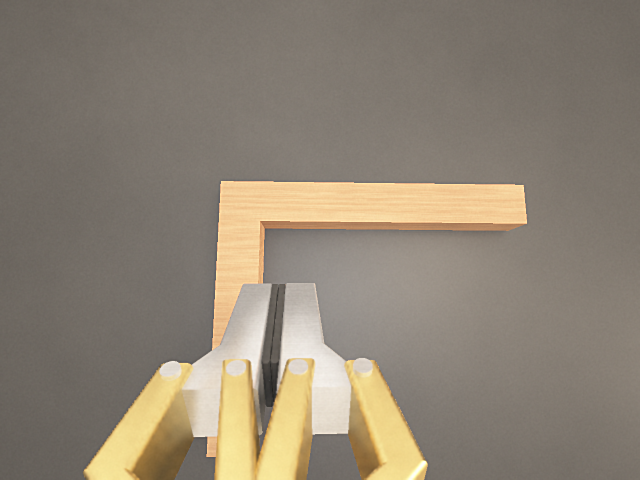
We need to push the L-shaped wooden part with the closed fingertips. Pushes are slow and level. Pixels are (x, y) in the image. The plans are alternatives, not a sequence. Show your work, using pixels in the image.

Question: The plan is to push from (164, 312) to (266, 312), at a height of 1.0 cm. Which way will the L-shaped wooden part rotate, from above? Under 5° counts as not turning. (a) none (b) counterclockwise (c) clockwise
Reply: Center of mass: (318, 256)
Looking along the push, its line passes 2.6 cm right of the center of mass.
Pushing on the right turns it counterclockwise.
Answer: b

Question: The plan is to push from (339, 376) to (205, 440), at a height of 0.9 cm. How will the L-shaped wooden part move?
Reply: Center of mass: (318, 256)
Looking along the push, its line passes 5.3 cm left of the center of mass.
Pushing on the left turns it clockwise.
Answer: It slides, and turns clockwise by about 15° (seen from above).

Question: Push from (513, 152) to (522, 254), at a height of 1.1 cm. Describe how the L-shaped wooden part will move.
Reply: Center of mass: (318, 256)
Looking along the push, its line passes 9.5 cm left of the center of mass.
Pushing on the left turns it clockwise.
Answer: It slides, and turns clockwise by about 25° (seen from above).

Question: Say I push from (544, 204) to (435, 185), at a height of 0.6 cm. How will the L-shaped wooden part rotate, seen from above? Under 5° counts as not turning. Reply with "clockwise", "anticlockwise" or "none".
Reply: Center of mass: (318, 256)
Looking along the push, its line passes 4.6 cm right of the center of mass.
Pushing on the right turns it counterclockwise.
Answer: anticlockwise

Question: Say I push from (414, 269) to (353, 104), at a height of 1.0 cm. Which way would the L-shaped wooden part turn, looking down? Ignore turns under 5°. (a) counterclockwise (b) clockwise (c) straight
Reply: Center of mass: (318, 256)
Looking along the push, its line passes 4.0 cm right of the center of mass.
Pushing on the right turns it counterclockwise.
Answer: a
